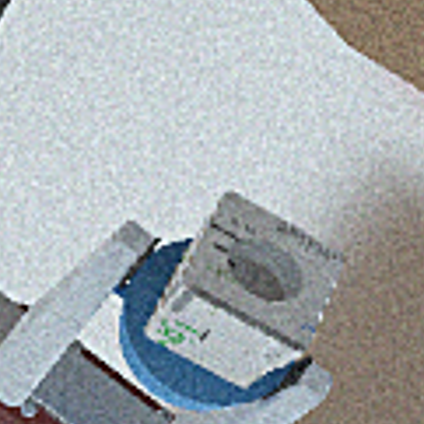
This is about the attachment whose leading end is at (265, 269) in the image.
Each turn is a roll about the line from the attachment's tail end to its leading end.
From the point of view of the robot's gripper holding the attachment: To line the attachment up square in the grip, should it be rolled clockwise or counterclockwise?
counterclockwise
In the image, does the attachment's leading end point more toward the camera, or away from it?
toward
